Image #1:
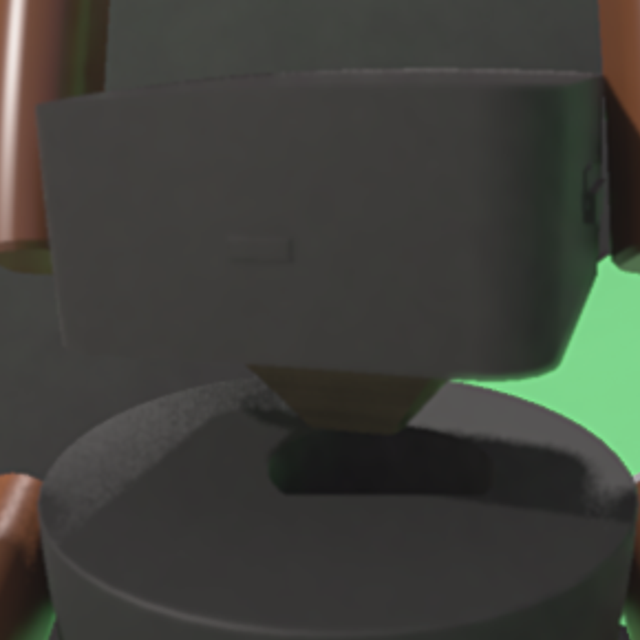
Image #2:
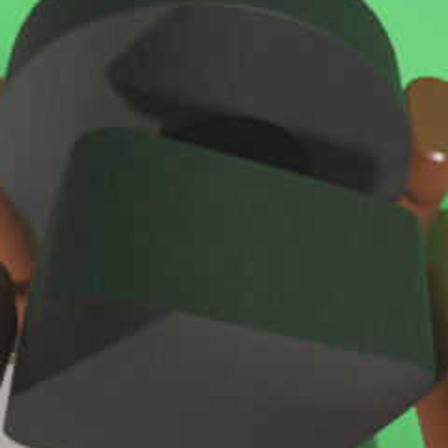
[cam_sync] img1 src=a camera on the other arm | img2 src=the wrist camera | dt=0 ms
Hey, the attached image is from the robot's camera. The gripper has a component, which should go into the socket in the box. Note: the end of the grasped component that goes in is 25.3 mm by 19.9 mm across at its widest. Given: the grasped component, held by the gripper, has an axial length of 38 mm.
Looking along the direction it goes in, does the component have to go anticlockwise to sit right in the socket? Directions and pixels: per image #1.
Yes
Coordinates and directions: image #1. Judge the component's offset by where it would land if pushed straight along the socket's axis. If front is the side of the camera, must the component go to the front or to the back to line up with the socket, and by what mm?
To the front, 1 mm.
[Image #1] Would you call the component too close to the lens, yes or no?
No
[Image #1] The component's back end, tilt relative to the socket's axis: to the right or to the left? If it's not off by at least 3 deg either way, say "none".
none
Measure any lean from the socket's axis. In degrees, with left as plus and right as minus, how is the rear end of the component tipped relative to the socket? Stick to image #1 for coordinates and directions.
+2°
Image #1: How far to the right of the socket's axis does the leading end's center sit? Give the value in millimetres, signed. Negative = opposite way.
-3
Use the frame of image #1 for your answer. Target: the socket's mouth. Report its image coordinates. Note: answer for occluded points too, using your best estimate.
(382, 466)
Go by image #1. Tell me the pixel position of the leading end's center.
(359, 420)
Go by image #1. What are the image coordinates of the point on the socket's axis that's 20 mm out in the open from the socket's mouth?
(385, 293)
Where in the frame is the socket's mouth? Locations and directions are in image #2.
(231, 171)
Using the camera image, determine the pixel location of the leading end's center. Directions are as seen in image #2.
(214, 190)
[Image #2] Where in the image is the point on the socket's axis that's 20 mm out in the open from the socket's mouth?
(230, 276)
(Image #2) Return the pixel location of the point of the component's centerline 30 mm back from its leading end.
(202, 362)
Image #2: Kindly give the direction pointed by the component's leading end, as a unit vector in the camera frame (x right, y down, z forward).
[0.05, -0.85, 0.52]
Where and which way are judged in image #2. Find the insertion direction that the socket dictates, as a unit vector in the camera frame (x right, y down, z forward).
[0.02, -0.85, 0.52]
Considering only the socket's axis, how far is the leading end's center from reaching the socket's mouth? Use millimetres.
5 mm
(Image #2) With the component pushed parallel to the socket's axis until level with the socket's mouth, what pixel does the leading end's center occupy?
(214, 166)
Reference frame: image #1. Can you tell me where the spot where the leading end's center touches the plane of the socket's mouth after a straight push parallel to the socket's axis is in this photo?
(358, 461)
